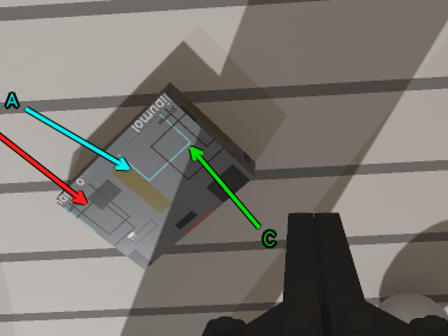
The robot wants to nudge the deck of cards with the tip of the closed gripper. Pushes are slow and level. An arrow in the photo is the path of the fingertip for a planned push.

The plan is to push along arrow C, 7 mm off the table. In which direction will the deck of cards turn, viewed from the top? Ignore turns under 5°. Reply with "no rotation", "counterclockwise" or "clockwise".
counterclockwise
